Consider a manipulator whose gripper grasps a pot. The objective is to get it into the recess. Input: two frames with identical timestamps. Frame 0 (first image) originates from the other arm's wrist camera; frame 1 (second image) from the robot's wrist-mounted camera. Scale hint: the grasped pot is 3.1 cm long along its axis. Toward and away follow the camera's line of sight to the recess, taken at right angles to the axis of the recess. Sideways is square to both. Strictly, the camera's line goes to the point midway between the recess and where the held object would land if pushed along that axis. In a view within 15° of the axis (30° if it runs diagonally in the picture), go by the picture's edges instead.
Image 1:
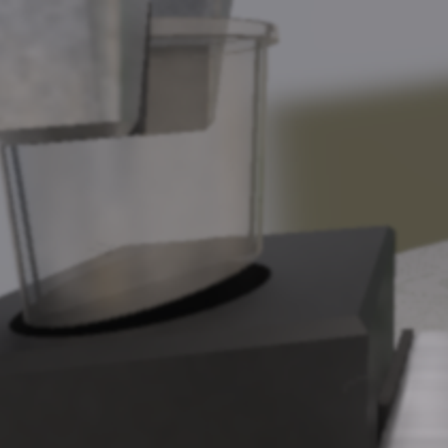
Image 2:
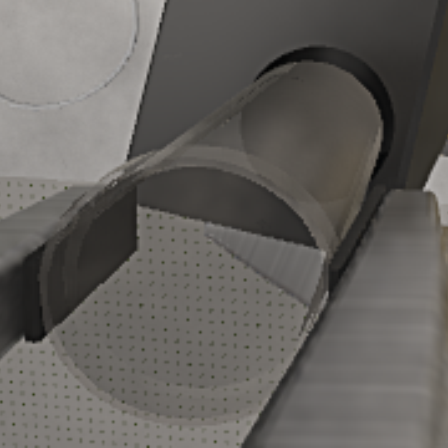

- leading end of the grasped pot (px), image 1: (157, 275)
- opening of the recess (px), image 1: (157, 291)
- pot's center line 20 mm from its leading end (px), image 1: (149, 117)
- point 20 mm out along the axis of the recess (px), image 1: (173, 128)
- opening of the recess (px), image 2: (317, 124)
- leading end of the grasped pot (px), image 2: (309, 130)
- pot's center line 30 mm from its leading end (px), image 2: (194, 289)
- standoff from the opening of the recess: 1.7 mm
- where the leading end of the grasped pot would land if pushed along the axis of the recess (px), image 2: (314, 125)
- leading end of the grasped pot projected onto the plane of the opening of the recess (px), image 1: (155, 290)
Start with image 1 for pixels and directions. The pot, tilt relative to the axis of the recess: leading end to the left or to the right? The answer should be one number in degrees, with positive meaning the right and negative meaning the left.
7
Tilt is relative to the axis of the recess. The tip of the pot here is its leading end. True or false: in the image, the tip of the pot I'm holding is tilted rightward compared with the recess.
True
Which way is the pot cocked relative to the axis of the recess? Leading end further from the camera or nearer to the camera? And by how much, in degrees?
further, 1°
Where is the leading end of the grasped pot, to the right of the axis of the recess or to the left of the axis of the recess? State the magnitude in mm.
left, 0.1 mm
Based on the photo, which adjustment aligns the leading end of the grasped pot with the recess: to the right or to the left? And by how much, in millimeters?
right, 0.1 mm
